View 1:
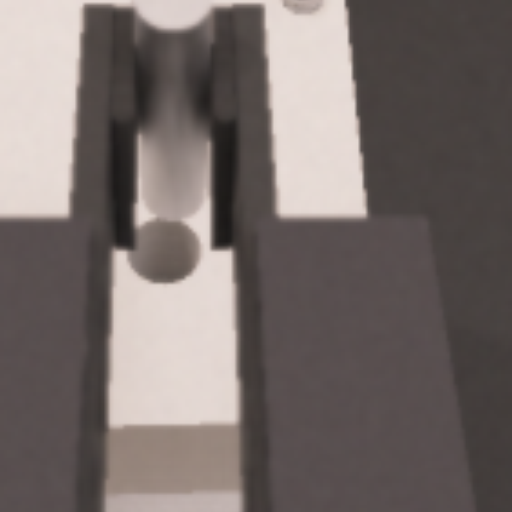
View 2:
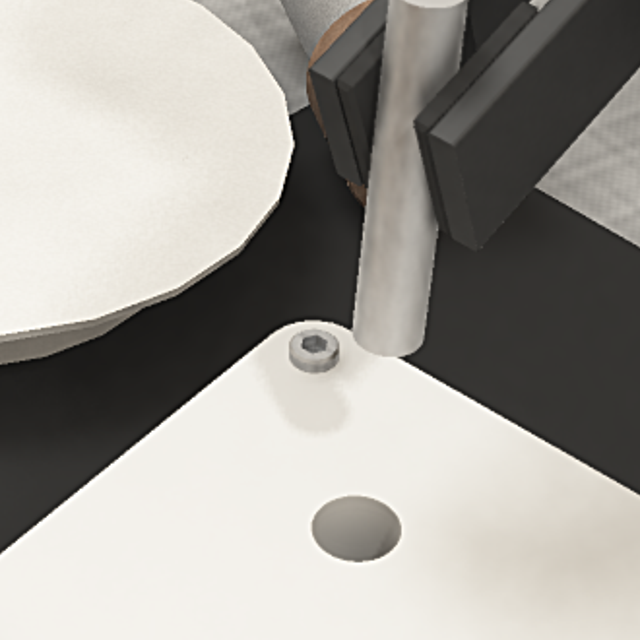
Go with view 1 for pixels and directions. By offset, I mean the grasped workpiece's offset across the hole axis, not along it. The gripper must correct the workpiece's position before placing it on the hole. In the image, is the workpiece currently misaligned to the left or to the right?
To the right
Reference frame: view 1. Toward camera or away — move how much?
5.0 mm away from the camera.
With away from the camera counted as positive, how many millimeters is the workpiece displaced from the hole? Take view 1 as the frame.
-5.0 mm
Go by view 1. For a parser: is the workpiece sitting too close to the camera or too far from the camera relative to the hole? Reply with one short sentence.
It is too close to the camera.
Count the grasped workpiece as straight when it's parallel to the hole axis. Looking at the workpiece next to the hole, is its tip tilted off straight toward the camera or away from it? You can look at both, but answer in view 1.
Its tip is tilted off away from the camera.
